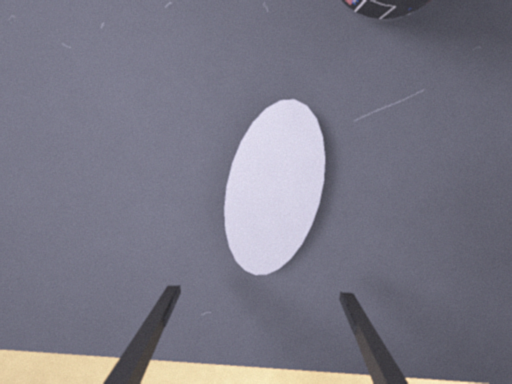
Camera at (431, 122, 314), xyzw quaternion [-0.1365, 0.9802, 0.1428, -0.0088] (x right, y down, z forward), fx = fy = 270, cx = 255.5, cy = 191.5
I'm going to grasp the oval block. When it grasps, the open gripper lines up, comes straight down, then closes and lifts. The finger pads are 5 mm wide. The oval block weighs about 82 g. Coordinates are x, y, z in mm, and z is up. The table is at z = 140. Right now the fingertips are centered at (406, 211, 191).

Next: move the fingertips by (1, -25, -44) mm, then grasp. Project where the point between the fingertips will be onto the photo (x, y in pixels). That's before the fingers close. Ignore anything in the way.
(268, 218)

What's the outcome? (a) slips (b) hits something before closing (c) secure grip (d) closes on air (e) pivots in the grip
c
